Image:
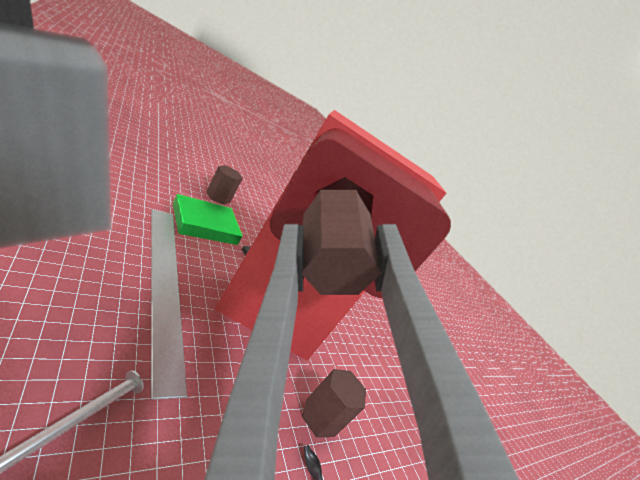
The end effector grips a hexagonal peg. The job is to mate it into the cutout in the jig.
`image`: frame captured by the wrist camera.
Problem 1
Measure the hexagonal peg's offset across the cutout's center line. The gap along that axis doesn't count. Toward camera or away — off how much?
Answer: 1.7 mm toward the camera.
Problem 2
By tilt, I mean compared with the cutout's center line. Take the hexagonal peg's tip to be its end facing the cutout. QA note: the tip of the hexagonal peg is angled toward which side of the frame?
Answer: Left
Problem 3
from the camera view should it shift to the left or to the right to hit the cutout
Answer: to the right
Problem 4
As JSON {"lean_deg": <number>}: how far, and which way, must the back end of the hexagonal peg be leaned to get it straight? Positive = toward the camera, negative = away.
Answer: {"lean_deg": 17}
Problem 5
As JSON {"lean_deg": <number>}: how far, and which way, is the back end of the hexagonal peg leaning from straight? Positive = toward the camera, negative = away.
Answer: {"lean_deg": -17}
